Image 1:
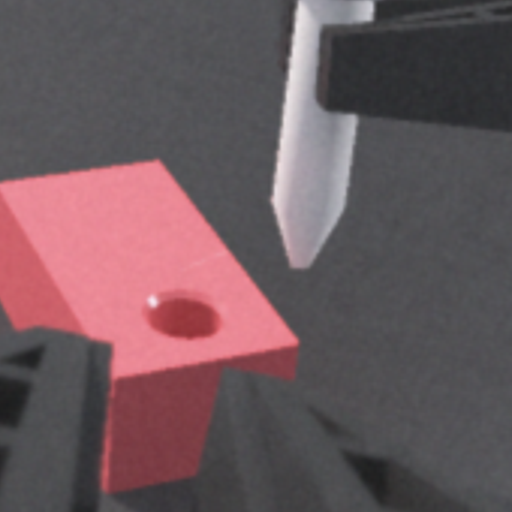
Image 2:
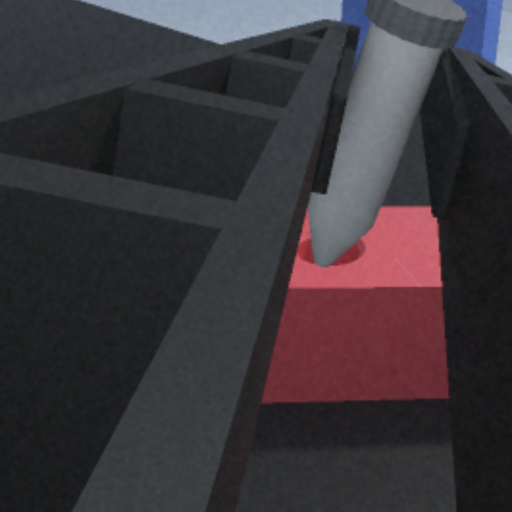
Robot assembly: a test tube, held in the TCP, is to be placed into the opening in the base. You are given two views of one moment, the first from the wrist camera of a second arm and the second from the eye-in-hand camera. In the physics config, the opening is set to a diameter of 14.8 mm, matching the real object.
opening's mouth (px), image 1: (185, 314)
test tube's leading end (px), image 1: (299, 266)
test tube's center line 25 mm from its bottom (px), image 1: (317, 140)
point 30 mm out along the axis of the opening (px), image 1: (197, 180)
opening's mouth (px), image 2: (328, 246)
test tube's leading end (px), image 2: (322, 262)
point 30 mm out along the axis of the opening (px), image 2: (335, 125)
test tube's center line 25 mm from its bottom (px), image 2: (361, 158)
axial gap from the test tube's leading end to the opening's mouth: 9.0 mm
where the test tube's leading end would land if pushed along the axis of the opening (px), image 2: (319, 301)
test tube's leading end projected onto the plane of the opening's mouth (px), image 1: (294, 303)
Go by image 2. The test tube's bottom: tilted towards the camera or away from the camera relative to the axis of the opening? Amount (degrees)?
7.1° away
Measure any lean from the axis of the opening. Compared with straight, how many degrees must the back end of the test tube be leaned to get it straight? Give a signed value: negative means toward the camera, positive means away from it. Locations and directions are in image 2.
+7.1°
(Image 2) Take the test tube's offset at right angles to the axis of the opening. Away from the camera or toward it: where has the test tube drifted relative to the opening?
Toward it
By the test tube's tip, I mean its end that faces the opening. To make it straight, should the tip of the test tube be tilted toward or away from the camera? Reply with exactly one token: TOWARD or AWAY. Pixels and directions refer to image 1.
AWAY
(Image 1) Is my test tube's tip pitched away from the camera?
No.
